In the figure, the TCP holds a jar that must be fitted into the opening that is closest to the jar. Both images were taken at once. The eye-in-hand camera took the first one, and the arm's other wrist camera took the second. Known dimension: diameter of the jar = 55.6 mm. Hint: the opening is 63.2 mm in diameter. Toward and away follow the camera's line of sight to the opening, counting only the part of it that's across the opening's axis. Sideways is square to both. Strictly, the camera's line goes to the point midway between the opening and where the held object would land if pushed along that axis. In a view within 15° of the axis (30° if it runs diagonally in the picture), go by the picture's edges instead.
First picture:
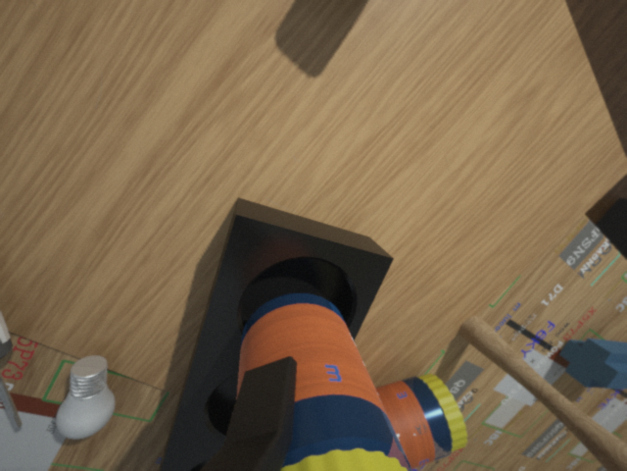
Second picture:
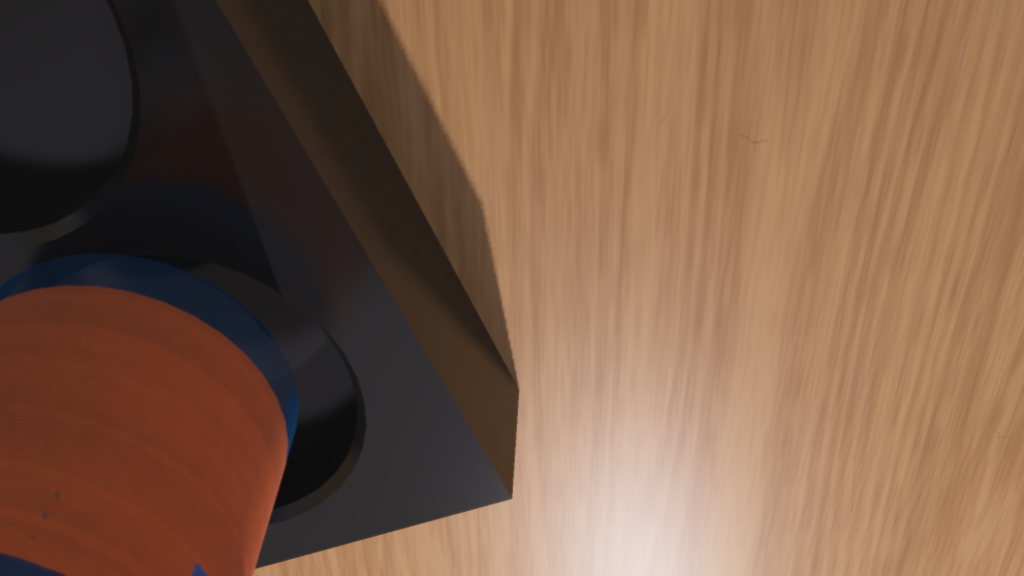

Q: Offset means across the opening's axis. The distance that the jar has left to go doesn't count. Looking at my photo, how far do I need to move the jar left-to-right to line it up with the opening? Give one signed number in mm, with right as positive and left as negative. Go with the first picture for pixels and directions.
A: +6.1 mm
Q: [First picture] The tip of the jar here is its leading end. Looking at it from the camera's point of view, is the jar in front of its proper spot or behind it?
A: behind
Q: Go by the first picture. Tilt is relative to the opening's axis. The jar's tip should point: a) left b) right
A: a
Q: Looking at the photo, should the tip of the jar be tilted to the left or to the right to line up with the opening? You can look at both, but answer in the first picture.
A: To the left.
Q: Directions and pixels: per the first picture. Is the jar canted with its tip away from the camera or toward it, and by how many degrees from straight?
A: Tip away from the camera, 1.6°
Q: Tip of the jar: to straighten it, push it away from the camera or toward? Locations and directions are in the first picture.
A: Toward
